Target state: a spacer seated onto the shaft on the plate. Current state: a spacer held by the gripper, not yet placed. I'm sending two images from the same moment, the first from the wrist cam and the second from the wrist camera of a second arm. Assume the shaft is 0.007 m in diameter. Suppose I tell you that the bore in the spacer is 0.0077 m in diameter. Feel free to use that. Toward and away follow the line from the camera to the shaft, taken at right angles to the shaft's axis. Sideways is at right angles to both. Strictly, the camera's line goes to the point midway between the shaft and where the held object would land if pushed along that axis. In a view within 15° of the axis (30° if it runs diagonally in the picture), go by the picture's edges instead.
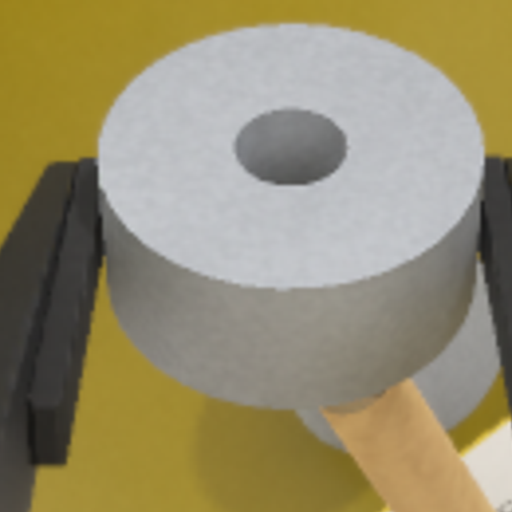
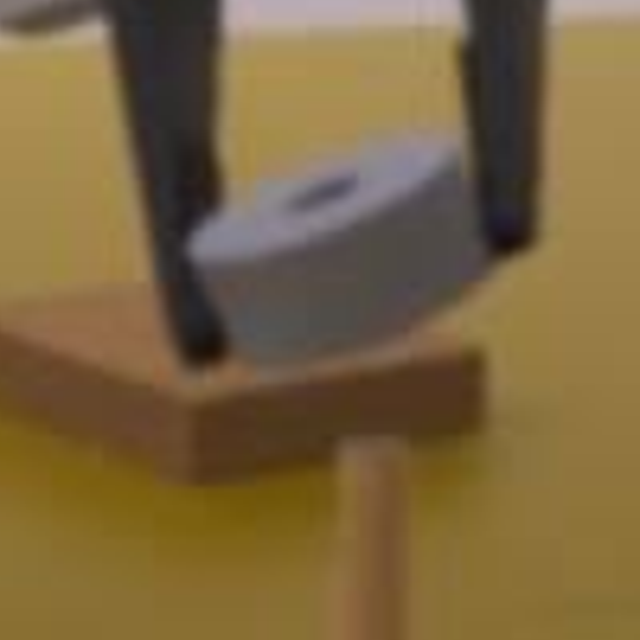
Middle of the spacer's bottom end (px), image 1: (291, 267)
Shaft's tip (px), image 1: (352, 373)
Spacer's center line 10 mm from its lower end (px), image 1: (291, 163)
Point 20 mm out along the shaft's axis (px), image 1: (245, 215)
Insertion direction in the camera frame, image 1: [0.38, 0.70, 0.60]
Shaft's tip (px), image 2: (376, 447)
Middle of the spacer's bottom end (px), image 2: (370, 306)
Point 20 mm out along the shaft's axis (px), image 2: (379, 239)
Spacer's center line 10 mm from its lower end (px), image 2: (329, 210)
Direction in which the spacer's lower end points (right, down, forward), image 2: [0.34, 0.88, 0.33]
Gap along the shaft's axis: 14 mm
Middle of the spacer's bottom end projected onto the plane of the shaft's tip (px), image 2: (368, 446)
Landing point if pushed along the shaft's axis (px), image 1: (361, 372)
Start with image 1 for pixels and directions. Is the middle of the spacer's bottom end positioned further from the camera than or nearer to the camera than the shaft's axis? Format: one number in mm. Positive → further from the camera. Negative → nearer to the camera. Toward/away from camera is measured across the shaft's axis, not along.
0
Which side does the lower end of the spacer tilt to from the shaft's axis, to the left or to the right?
Left
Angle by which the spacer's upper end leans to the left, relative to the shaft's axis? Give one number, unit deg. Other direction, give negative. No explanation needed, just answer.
-23
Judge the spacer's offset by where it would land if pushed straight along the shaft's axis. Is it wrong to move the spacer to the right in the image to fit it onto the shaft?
Yes
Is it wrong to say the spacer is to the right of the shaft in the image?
No
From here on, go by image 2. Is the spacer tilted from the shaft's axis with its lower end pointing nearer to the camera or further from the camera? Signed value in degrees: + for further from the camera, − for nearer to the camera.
4
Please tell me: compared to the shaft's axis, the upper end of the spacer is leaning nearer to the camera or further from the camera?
Nearer
